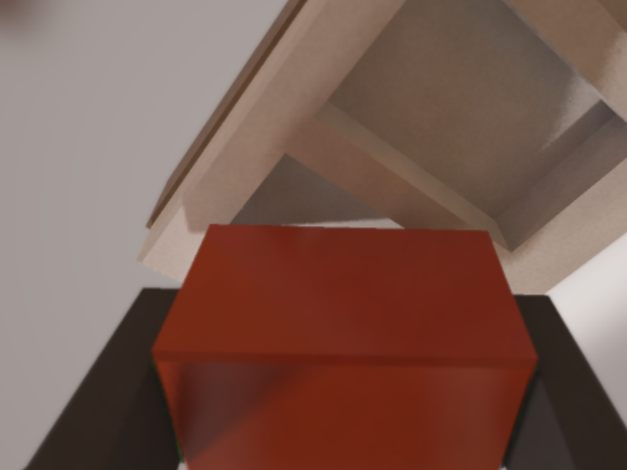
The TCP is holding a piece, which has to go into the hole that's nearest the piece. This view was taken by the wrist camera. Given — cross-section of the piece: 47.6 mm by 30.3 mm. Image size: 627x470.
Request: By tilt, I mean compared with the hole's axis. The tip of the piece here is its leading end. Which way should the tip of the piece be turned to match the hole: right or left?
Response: Left
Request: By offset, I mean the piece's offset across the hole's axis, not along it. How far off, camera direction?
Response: 0.9 mm too close to the camera.
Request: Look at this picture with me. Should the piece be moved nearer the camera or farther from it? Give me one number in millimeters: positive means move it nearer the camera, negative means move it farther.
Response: -0.9 mm
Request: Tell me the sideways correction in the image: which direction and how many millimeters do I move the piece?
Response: Left, 0.8 mm
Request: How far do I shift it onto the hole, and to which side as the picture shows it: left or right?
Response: 0.8 mm to the left
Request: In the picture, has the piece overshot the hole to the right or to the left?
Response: It has overshot to the right.
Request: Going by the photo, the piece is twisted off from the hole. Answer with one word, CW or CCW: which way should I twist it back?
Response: CW
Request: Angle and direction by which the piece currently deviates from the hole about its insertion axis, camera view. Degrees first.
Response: 37° counterclockwise
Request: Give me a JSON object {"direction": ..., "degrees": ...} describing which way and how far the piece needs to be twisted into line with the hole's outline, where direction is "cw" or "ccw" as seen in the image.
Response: {"direction": "cw", "degrees": 37}
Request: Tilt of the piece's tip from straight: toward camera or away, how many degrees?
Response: Away, 3°
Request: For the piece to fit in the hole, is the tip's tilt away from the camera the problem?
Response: Yes
